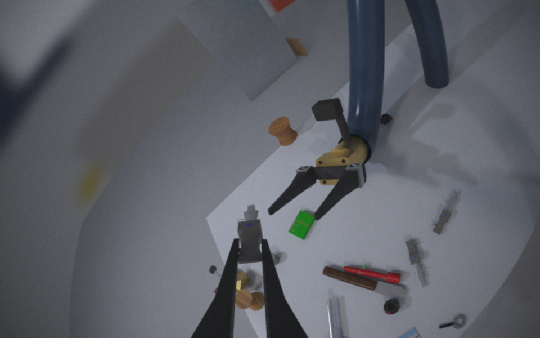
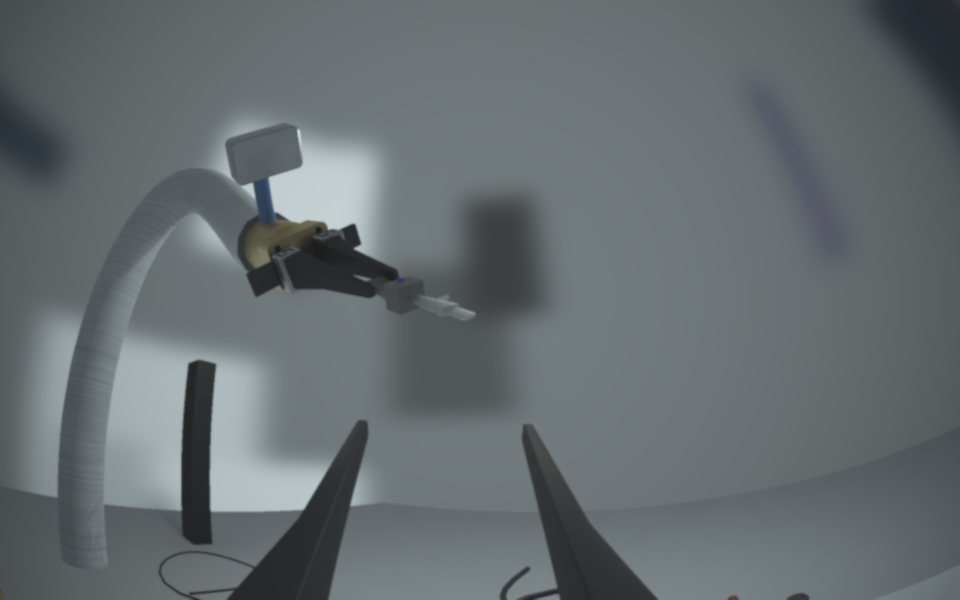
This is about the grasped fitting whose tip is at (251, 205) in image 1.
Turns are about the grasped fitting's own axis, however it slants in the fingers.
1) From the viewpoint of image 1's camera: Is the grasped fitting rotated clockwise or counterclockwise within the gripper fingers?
Counterclockwise

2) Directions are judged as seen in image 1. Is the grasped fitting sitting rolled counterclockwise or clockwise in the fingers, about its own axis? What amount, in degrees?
10 degrees counterclockwise

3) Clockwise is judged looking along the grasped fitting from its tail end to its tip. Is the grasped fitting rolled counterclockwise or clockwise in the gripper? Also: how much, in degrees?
10 degrees counterclockwise

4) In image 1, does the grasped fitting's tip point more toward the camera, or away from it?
Away

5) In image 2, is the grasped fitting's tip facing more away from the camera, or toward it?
Toward
